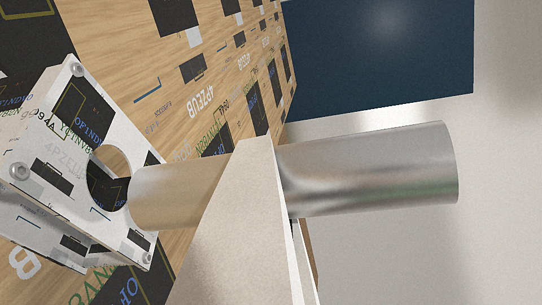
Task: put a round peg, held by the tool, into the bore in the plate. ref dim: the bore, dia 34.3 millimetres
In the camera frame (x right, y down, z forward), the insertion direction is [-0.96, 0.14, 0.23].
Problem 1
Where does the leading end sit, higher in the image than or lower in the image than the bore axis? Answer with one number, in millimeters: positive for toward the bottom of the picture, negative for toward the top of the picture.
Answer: 13
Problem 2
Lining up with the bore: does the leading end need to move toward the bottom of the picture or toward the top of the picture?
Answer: Up
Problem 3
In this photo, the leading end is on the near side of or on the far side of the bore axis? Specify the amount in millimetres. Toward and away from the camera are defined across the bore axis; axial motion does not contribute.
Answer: 3 mm to the near side
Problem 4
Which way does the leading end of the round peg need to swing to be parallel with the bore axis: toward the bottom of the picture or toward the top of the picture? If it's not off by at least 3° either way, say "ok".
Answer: ok
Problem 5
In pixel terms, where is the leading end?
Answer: (149, 198)
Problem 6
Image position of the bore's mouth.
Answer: (114, 177)
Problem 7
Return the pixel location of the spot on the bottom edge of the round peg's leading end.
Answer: (153, 231)
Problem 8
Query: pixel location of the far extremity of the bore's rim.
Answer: (135, 175)
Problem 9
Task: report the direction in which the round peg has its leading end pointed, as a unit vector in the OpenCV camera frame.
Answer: [-0.95, 0.14, 0.29]
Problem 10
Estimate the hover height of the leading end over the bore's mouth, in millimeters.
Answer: 21
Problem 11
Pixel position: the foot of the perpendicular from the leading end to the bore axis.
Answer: (151, 172)
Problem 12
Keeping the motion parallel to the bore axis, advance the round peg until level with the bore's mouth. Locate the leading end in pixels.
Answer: (112, 203)
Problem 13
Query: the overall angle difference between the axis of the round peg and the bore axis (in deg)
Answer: 3
